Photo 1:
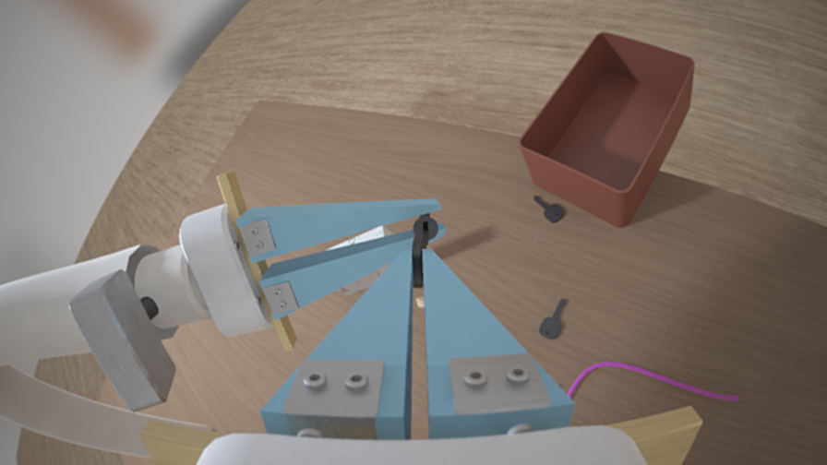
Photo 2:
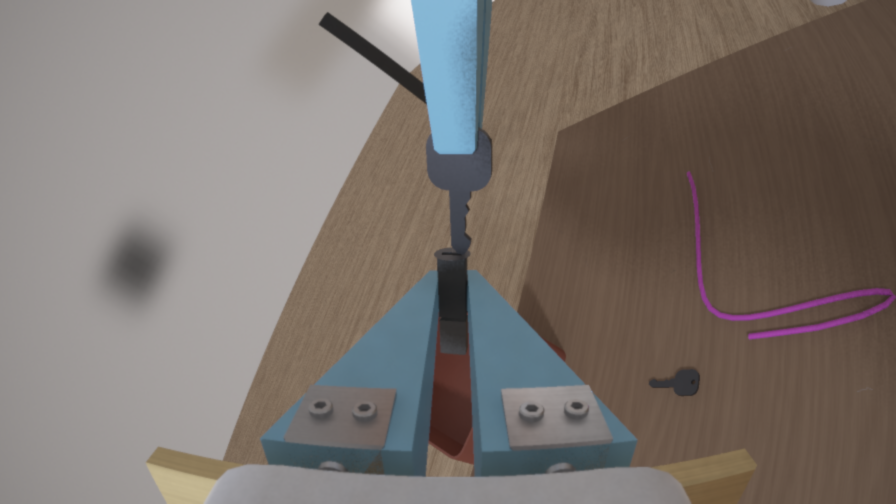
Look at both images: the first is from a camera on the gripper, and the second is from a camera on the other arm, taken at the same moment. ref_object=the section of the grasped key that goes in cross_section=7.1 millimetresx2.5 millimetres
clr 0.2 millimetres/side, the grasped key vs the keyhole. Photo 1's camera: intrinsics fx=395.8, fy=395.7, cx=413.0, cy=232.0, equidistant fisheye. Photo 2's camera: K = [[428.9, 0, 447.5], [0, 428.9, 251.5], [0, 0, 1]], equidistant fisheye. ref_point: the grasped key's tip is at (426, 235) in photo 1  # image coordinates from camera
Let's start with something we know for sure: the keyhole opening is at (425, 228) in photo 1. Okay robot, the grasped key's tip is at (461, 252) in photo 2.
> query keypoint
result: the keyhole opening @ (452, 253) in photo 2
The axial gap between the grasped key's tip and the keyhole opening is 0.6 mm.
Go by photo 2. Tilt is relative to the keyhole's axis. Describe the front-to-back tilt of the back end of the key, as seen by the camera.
Leaning toward the camera

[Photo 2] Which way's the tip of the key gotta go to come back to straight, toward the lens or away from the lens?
Toward
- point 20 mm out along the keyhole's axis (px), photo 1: (426, 240)
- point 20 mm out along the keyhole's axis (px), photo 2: (450, 199)
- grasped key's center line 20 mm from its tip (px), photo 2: (460, 199)
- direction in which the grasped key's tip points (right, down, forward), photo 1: [0.12, -0.31, 0.94]
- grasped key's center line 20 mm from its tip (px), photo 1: (422, 249)

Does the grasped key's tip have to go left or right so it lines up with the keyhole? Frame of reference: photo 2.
left

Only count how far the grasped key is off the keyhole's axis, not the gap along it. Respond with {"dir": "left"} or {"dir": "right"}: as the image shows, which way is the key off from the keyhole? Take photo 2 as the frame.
{"dir": "right"}

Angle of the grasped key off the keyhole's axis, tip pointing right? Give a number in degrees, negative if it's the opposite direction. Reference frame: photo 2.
0.5
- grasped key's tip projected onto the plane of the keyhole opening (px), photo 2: (461, 254)
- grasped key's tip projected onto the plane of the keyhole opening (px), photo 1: (426, 235)

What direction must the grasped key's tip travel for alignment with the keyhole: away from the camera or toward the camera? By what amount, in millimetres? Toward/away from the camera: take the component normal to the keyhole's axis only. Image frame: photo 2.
0.5 mm away

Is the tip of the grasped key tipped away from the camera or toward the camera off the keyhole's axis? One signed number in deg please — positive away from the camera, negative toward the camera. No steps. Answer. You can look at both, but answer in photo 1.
-0.6
